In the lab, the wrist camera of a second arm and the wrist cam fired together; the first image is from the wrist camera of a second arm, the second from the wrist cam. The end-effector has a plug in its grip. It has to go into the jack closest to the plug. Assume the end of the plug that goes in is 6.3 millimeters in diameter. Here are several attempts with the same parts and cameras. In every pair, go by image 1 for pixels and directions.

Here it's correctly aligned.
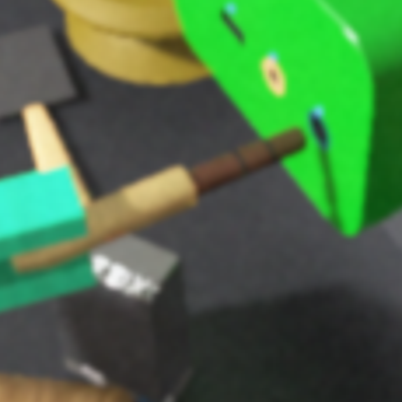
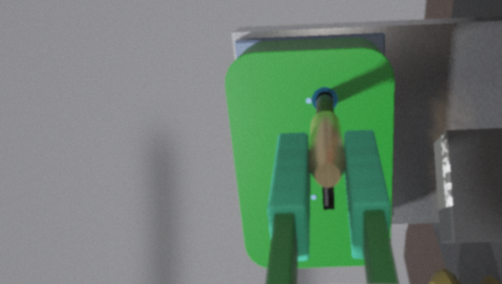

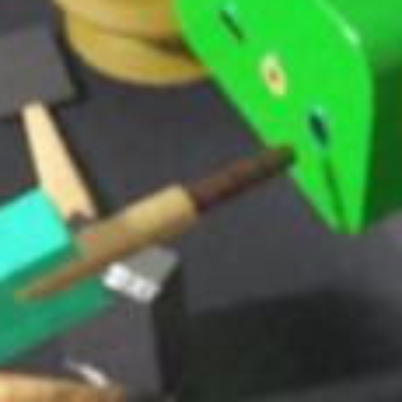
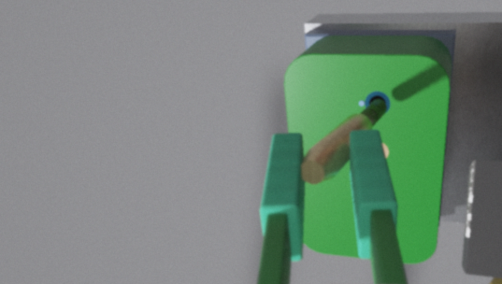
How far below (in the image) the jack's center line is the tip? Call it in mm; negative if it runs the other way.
2.2

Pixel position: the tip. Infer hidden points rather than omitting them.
(292, 152)

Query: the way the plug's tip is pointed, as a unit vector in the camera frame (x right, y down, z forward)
[0.82, -0.36, 0.44]
